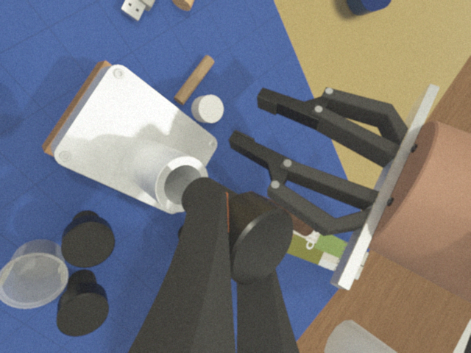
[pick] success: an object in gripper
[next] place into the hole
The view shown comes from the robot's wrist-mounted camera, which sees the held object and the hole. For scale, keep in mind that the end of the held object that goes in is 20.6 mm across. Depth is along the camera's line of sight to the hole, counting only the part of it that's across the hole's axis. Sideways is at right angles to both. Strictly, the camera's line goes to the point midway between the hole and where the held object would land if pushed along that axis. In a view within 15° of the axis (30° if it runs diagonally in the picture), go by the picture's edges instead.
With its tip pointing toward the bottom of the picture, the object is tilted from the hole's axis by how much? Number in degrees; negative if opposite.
-5

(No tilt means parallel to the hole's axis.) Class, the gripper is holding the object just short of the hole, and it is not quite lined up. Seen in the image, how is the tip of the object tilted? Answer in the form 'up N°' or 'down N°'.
up 5°

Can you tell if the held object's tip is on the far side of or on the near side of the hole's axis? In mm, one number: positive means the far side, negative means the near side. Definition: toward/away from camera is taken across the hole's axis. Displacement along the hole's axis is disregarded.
-5

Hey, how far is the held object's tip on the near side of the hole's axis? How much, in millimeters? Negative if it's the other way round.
5

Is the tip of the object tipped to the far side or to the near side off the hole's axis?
Near side

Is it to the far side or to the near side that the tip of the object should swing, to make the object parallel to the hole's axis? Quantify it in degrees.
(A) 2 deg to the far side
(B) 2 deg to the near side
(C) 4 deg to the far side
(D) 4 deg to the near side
C

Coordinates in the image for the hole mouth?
(183, 184)

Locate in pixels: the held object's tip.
(200, 196)

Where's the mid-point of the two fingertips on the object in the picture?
(231, 216)

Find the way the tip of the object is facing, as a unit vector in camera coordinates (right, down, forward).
[-0.60, -0.36, 0.72]

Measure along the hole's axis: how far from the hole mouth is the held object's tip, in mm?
23 mm

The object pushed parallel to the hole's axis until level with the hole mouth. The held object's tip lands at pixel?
(176, 181)

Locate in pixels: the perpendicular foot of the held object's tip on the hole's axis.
(207, 199)
